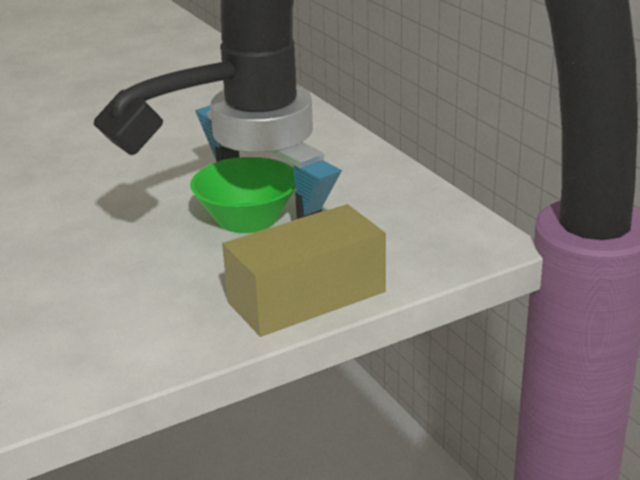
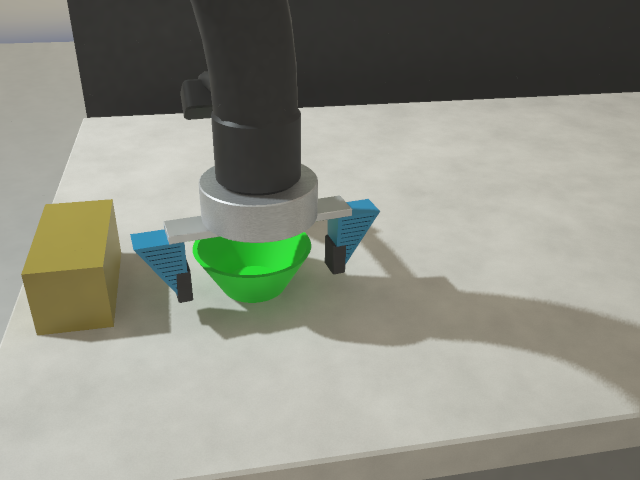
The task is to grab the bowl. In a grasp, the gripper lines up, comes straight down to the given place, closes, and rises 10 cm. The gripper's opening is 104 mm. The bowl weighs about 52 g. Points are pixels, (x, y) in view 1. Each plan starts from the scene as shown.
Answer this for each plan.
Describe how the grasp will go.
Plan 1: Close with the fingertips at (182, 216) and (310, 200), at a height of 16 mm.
It's held firmly, and lifts cleanly.
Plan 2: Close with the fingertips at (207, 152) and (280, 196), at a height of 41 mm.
The fingers miss it, and close on air.
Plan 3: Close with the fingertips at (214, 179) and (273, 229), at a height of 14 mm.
It's held firmly, and lifts cleanly.
